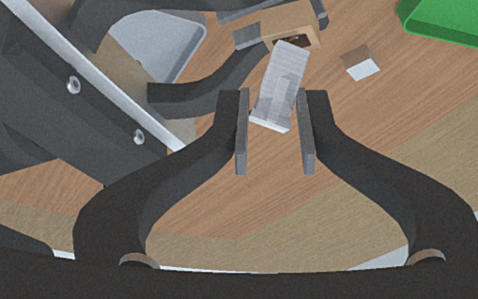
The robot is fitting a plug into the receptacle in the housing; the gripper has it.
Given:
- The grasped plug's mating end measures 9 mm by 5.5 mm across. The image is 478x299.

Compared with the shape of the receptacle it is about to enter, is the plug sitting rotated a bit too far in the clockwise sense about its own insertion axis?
Yes

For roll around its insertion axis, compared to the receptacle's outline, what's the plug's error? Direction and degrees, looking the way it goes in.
Clockwise 35°

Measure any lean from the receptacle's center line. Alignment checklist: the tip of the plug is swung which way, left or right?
right

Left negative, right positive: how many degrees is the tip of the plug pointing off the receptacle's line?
19°

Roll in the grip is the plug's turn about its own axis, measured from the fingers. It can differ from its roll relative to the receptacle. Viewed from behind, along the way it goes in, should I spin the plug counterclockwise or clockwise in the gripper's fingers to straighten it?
counterclockwise

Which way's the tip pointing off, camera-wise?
Toward the camera.

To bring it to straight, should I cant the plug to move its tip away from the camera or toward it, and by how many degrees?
Tip away from the camera, 11°

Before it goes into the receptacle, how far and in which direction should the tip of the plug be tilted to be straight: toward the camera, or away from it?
11° away from the camera
